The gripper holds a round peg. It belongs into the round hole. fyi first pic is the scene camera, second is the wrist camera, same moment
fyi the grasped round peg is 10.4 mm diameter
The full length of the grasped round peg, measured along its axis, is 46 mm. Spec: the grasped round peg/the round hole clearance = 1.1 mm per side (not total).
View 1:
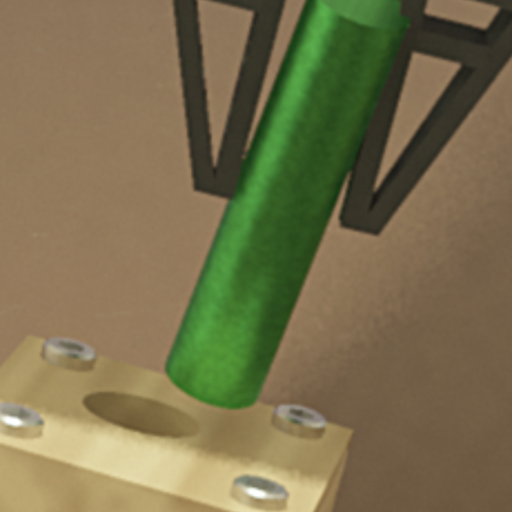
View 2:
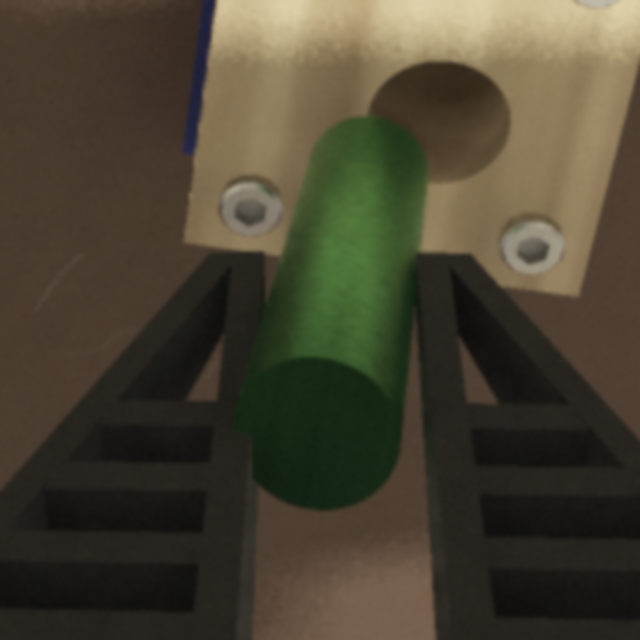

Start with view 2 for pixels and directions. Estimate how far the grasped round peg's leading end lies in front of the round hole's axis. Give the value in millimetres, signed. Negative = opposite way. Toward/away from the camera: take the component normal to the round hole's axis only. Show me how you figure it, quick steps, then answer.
View 2: leading end at (368, 173), round hole at (438, 123)
View 1: leading end at (211, 380), round hole at (141, 414)
Let g be the gap along the axis, d the offset away from view 2's camera, and s the offset to the right in view 2
s ≈ -6.4 mm
In view 2 it looks 3.7 mm out along the axis: 0.52 g + 0.85 d + 0.03 s = 3.7
In view 1 it looks 5.3 mm out along the axis: 0.96 g + 0.29 d - 0.03 s = 5.3
Solving: g = 4.8 mm, d = 1.6 mm
Final answer: -1.6
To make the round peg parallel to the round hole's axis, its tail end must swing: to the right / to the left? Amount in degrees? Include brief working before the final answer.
Leading end at (368, 173)
30 mm back along its center line: (338, 324)
If it were straight, that would be at (376, 404)
The difference has a component of 31.8 px to the left
At about 14.22 px/mm, that's 31.8 / 14.22 = 2.2 mm
Its tail end leans asin(2.2 / 30) = 4° that way, so its leading end points to the right
Final answer: right, 4°
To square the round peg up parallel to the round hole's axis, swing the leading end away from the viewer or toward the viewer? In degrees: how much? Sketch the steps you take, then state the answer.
If it were straight, the round peg would be seen about 33° from end-on
It's seen about 21° from end-on
Its tail end leans 33 - 21 = 12° toward the viewer, so its leading end points away from the viewer
Final answer: toward, 12°
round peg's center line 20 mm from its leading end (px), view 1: (275, 219)
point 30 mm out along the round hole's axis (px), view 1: (212, 141)
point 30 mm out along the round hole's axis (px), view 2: (461, 338)
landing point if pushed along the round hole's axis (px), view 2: (366, 144)
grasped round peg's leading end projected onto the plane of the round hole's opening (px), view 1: (200, 422)
